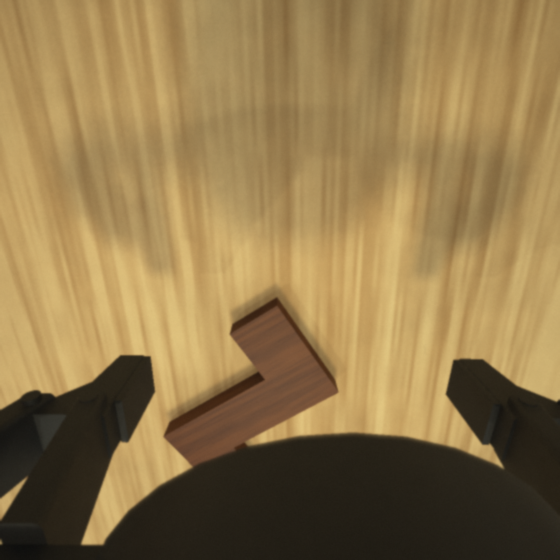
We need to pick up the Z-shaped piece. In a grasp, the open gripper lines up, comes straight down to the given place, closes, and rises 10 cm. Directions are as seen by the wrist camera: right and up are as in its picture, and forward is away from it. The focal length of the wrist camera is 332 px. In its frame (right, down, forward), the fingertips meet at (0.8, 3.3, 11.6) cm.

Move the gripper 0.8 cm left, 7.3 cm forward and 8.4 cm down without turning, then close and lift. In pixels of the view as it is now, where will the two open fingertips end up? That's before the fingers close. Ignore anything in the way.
(187, 485) and (369, 486)

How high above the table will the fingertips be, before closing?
0.3 cm

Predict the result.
It slips out as the fingers close.

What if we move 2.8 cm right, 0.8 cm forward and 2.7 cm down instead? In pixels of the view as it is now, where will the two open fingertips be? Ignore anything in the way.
(238, 439) and (514, 441)

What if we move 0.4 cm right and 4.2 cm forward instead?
(196, 348) and (412, 350)

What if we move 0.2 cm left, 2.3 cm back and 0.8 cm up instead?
(116, 369) and (483, 373)

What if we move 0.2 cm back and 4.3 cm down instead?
(150, 501) and (452, 502)

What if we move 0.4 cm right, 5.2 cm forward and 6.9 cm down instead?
(201, 482) and (404, 483)

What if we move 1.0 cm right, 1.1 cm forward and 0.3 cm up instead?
(191, 357) and (459, 359)
